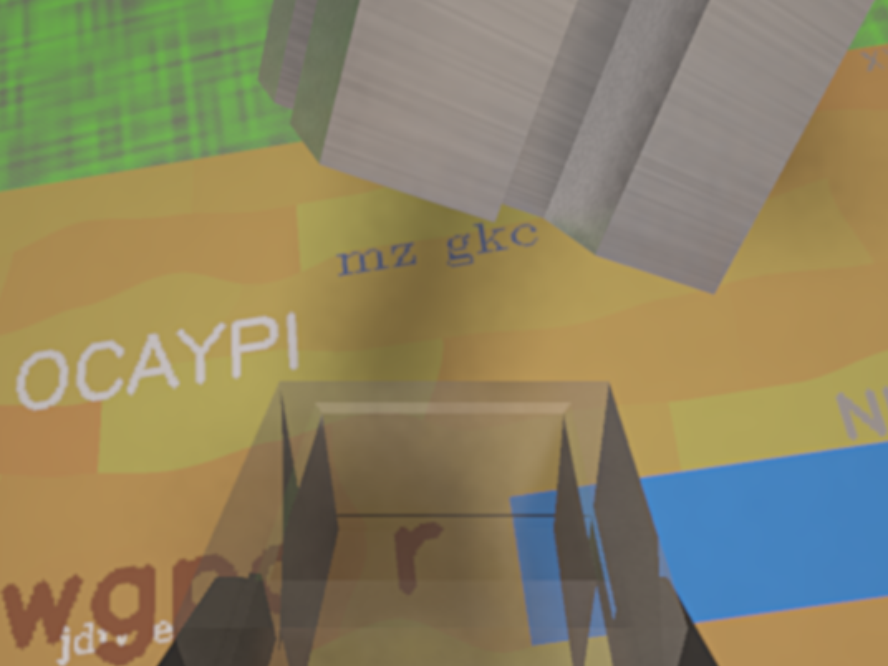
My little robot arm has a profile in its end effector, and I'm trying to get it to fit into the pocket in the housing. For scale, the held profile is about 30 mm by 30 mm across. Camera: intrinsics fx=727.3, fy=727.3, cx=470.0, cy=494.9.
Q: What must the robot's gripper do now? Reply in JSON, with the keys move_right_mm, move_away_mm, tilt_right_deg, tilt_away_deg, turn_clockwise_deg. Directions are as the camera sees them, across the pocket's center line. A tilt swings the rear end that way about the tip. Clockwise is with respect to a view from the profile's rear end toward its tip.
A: {"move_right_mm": -3.3, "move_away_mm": 2.9, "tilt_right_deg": -21, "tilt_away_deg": -6, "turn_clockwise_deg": 20}
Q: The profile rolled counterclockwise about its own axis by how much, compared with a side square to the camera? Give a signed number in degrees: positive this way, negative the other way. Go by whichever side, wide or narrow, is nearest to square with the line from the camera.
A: 23
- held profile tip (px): (469, 179)
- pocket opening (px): (438, 477)
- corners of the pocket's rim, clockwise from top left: (321, 406), (564, 406), (597, 573), (267, 573)
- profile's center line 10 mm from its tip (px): (517, 41)
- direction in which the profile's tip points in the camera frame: [-0.35, 0.81, 0.47]
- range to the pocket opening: 7.9 cm
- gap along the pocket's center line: 31.1 mm
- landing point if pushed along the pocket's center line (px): (469, 492)
